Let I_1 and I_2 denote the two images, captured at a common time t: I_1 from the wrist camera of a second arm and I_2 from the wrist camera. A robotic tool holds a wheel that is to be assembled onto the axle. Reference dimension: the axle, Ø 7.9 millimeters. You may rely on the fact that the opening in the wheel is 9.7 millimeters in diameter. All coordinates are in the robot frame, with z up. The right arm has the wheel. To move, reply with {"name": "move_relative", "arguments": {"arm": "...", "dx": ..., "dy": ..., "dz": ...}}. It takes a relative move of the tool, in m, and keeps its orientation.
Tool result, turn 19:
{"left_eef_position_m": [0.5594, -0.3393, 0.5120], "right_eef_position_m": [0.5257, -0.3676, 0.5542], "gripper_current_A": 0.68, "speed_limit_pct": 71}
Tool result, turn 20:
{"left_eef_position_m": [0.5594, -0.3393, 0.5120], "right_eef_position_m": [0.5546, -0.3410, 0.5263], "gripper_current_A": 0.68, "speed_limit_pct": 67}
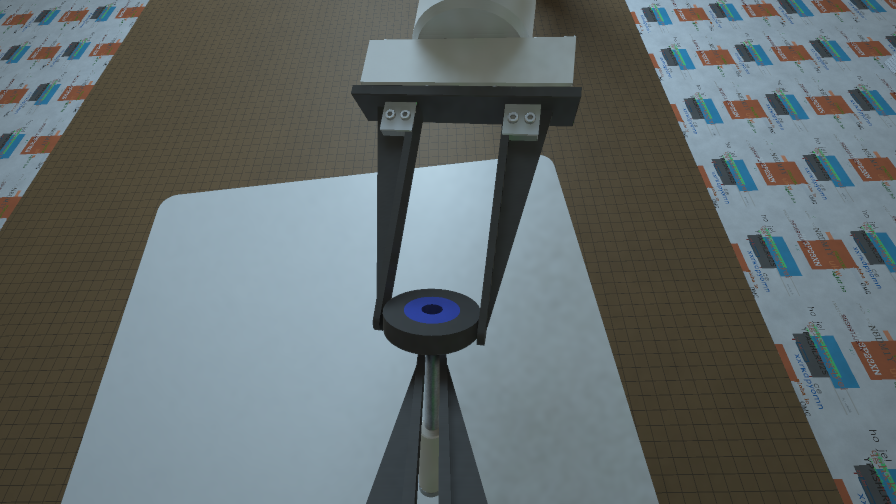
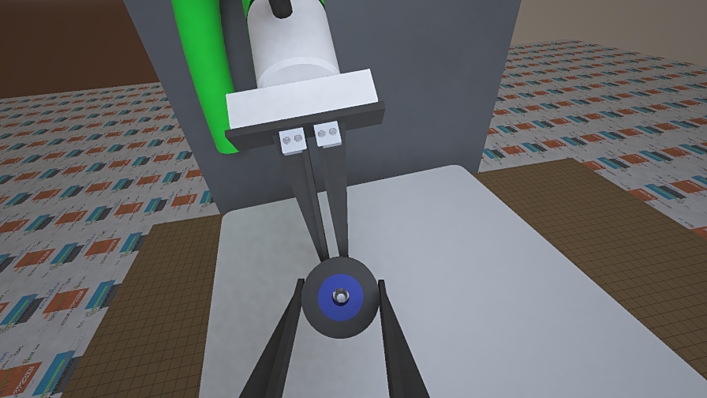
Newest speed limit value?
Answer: 67%
